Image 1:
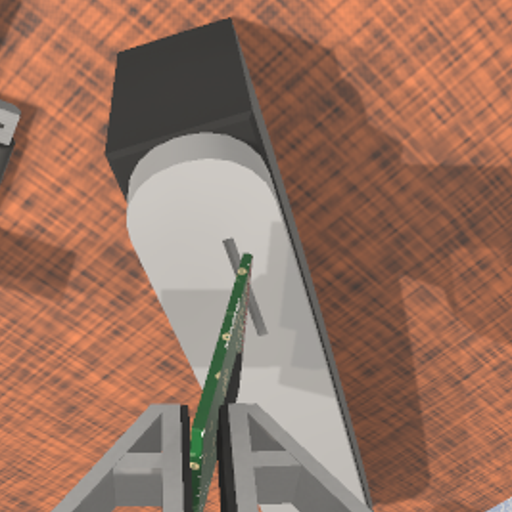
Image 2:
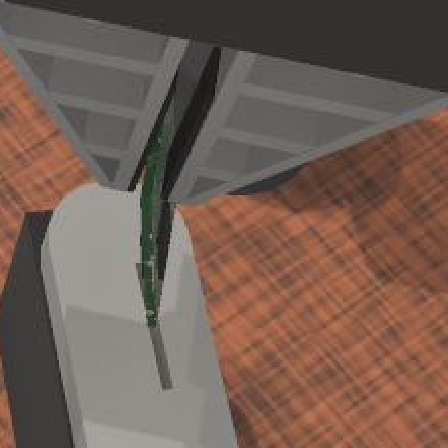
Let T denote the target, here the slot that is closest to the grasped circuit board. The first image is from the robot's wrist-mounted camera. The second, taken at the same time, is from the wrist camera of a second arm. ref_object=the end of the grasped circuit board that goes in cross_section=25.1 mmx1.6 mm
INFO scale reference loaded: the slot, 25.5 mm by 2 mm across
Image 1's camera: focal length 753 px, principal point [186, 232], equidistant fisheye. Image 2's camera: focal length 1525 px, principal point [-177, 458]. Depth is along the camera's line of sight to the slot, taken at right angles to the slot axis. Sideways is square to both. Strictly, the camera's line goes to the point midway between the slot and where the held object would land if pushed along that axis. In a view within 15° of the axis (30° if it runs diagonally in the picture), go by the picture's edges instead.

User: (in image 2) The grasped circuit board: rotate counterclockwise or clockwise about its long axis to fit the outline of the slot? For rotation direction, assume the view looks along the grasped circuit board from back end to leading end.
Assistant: counterclockwise
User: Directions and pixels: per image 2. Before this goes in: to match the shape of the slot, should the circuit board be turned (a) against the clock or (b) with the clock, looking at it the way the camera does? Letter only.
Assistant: a
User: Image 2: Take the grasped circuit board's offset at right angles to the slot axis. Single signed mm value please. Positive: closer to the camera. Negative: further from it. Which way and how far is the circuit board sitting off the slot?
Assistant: -5
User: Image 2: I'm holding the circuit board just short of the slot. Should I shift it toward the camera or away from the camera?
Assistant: I should shift it toward the camera.
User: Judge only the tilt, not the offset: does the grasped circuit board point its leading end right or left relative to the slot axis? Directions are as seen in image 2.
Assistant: right
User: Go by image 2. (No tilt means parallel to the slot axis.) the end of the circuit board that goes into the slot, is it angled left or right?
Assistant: right
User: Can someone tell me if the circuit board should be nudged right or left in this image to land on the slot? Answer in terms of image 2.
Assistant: It should be nudged right.
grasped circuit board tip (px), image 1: [242, 311]
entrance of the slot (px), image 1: [246, 289]
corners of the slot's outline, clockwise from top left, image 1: [222, 240], [233, 237], [268, 334], [258, 336]
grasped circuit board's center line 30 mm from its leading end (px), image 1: [206, 445]
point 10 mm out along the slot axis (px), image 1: [251, 326]
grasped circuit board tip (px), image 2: [161, 265]
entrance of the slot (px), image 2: [153, 324]
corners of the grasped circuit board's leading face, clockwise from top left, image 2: [167, 205], [176, 205], [156, 327], [147, 327]
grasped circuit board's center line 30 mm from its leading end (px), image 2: [158, 161]
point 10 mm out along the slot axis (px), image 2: [167, 299]
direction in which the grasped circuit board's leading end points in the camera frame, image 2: [0.21, 0.43, 0.88]
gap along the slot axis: 12 mm
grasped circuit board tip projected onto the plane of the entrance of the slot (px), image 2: [146, 296]
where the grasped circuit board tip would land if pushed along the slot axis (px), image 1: [237, 267]
